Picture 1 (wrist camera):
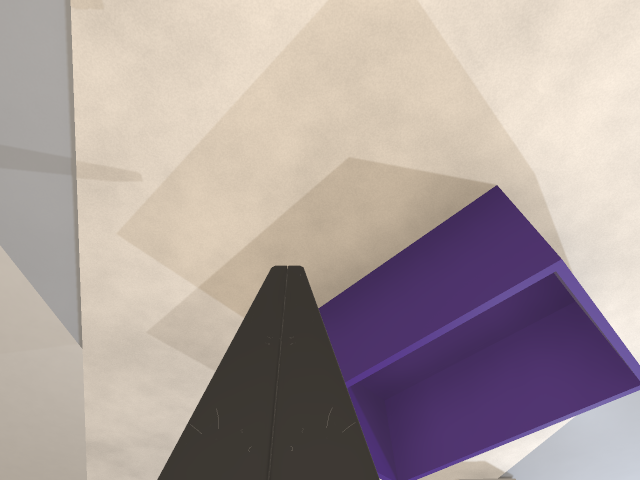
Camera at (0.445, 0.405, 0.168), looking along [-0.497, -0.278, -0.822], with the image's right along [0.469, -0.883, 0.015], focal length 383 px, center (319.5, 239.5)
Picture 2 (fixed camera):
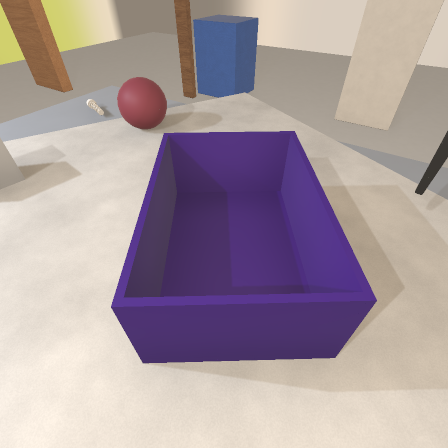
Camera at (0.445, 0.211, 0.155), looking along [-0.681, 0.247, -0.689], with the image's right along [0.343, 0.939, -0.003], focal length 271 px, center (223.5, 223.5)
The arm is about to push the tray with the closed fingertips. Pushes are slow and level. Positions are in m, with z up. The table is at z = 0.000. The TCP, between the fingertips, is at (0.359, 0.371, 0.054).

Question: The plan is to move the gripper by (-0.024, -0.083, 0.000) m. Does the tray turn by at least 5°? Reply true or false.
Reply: false
